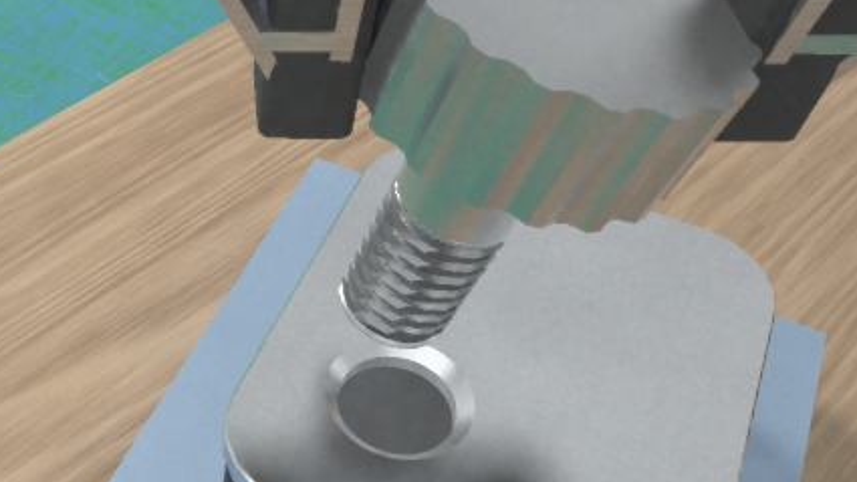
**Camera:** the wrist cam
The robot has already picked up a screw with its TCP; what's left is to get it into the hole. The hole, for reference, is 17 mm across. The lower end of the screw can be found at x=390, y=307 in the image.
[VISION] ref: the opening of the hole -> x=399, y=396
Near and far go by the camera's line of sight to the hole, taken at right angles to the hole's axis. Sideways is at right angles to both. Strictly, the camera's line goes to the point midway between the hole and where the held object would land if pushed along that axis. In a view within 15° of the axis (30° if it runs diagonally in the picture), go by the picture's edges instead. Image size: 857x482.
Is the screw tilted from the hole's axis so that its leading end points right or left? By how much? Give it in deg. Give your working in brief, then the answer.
Leading end at x=390, y=307
30 mm back along its center line: x=487, y=145
If it were straight, that would be at x=437, y=143
The difference has a component of 48.4 px right
At about 8.83 px/mm, that's 48.4 / 8.83 = 5.5 mm
Its upper end leans asin(5.5 / 30) = 11° that way, so its leading end points left
Answer: left, 11°

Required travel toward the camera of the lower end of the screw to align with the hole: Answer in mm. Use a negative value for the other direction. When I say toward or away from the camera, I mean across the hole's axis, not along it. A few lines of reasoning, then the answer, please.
Leading end at x=390, y=307, hole at x=399, y=396
Gap along the axis ≈ 9.9 mm
Pushed straight in, it lands at x=378, y=349
Its miss has a component of 38.3 px away from the camera
Scale that way ≈ 5.47 px/mm
Offset = 38.3 / 5.47 = 7.0 mm
Answer: 7.0

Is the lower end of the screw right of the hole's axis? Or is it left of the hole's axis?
left

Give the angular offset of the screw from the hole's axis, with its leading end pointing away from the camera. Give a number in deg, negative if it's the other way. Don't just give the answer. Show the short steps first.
If it were straight, the screw would be seen about 41° from end-on
It's seen about 46° from end-on
Its upper end leans 46 - 41 = 5° away from the camera, so its leading end points toward the camera
Answer: -5

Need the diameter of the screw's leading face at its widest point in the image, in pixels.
105 px

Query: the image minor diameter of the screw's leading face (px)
72 px

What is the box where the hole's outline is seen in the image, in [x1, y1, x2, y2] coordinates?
[339, 348, 459, 446]

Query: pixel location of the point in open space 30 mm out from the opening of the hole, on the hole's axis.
x=446, y=253
